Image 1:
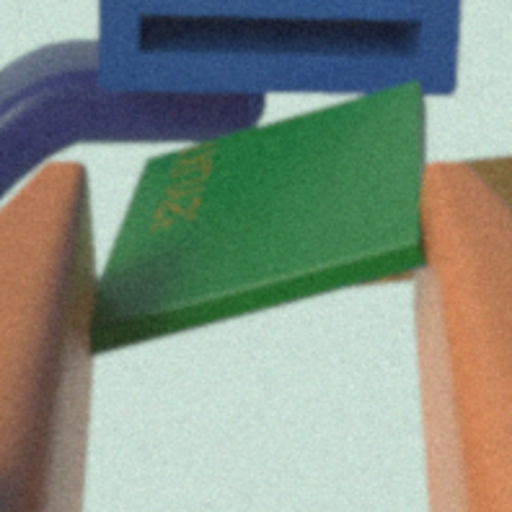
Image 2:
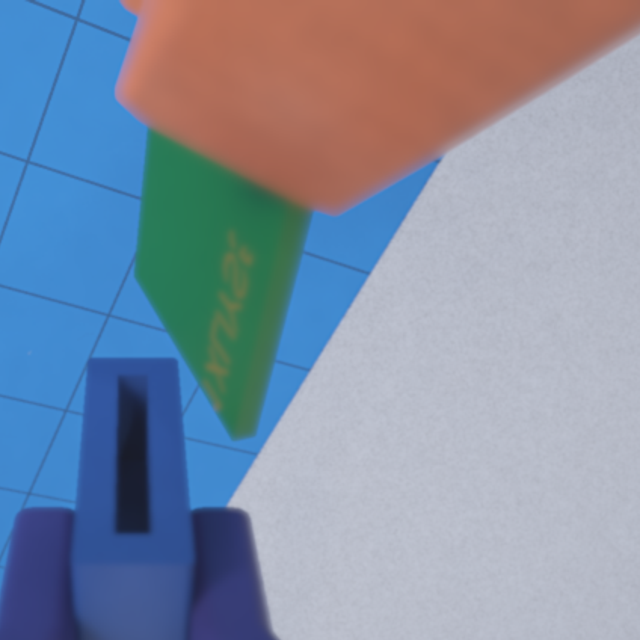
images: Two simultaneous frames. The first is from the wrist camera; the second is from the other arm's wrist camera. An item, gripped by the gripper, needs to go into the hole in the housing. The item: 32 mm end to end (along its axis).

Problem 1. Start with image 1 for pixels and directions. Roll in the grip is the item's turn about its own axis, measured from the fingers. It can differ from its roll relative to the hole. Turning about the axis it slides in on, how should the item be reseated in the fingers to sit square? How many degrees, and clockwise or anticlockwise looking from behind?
19 degrees clockwise
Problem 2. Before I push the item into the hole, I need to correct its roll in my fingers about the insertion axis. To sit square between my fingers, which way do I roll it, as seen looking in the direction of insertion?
Clockwise
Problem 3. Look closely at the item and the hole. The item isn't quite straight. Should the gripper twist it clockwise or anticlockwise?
clockwise
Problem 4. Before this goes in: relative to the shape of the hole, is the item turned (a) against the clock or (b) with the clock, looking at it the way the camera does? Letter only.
a
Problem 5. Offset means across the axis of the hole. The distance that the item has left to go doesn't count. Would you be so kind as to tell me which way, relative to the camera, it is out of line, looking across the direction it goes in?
Away from the camera
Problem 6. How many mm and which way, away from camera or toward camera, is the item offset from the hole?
4.9 mm away from the camera.
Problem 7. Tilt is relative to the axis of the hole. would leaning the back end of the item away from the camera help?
no
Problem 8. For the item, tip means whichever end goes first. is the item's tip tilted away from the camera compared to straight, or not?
no
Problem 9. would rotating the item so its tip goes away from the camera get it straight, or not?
yes
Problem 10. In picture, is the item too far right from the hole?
No
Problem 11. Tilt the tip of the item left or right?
Left
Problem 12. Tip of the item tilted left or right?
Right
